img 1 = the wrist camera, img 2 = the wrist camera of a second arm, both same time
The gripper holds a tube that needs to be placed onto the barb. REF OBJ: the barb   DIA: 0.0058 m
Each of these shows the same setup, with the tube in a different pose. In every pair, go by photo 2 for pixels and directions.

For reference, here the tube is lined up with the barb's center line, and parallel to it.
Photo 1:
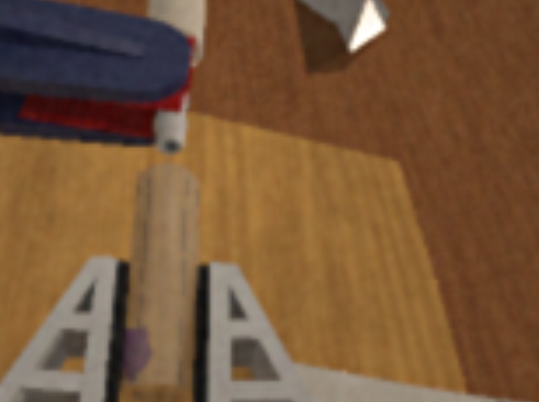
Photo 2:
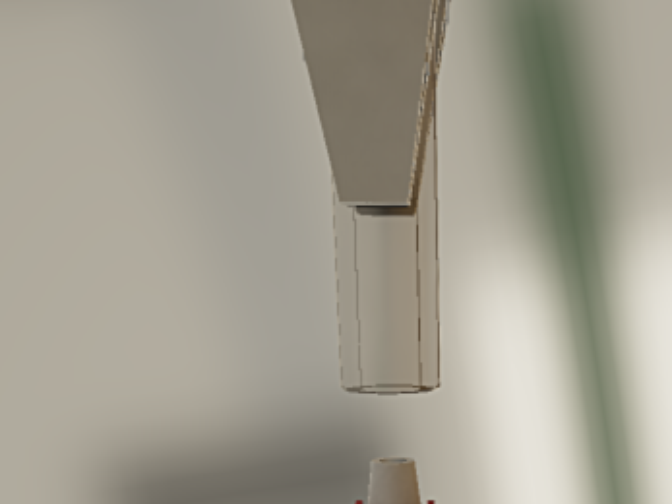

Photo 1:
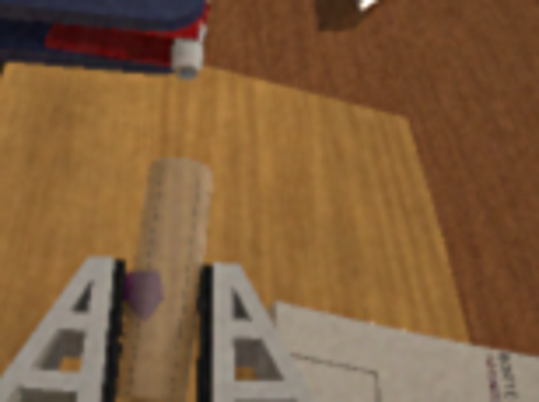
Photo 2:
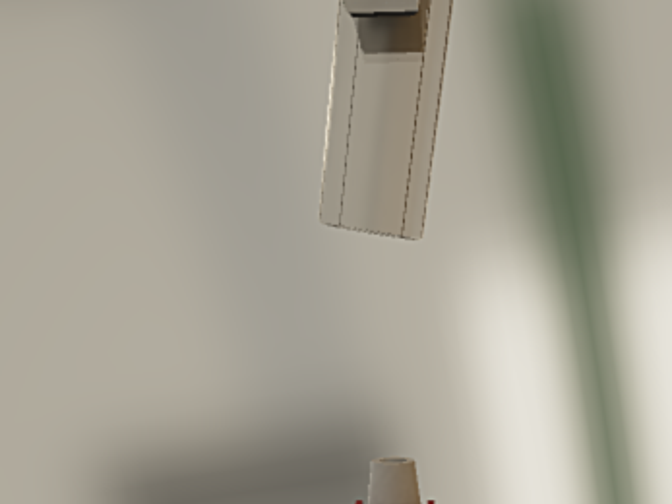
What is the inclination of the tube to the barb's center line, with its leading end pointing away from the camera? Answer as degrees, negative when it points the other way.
4
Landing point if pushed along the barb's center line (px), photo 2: [378, 460]

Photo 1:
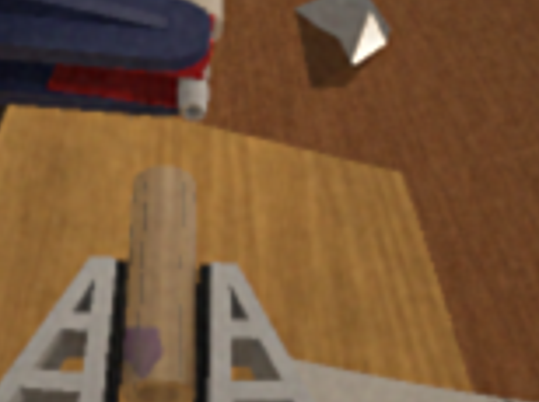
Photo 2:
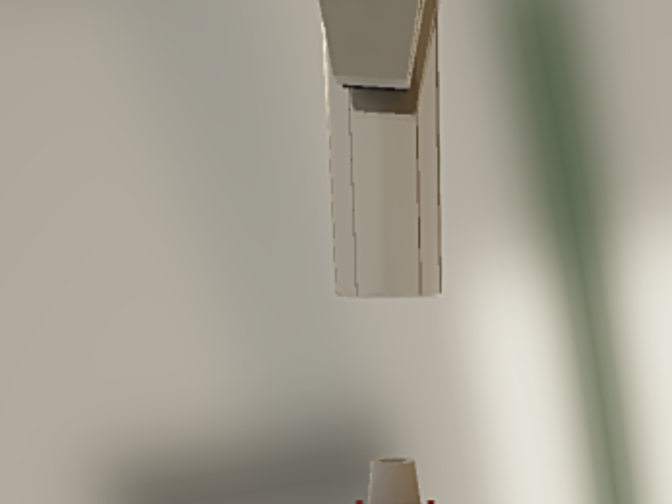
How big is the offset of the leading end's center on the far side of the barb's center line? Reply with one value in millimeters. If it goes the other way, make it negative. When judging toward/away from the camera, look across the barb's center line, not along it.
-4
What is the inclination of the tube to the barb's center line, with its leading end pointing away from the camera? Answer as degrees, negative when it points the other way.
-1
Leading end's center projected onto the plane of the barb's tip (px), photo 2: [394, 467]
